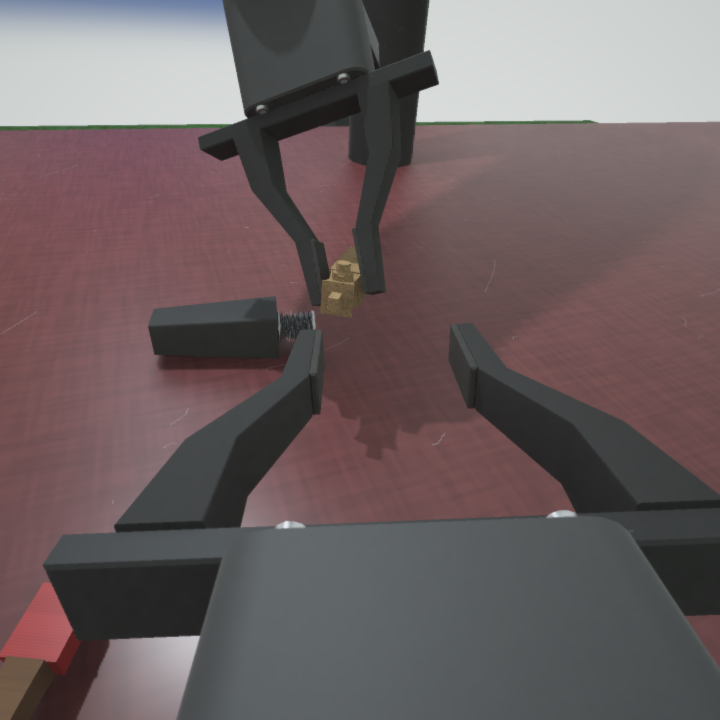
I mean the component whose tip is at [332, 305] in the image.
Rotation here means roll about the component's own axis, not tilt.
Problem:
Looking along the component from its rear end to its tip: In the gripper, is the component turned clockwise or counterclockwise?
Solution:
Counterclockwise
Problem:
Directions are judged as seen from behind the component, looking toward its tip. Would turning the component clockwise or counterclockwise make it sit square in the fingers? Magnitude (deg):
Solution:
22° clockwise
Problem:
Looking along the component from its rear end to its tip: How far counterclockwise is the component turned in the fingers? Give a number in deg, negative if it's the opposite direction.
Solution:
22
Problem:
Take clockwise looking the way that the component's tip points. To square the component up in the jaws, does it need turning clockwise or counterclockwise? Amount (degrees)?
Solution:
22° clockwise
